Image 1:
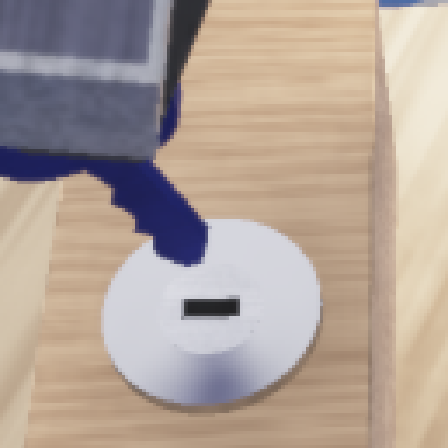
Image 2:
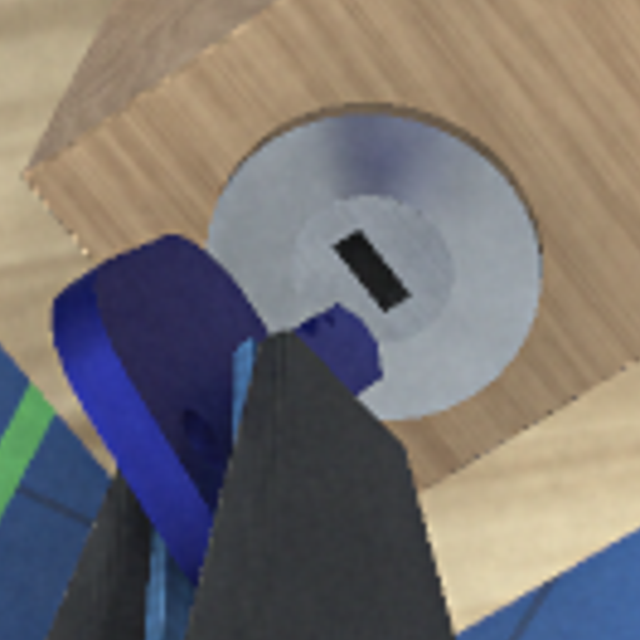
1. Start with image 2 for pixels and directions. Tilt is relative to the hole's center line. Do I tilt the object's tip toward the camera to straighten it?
Yes.
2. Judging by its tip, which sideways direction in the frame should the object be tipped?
Left
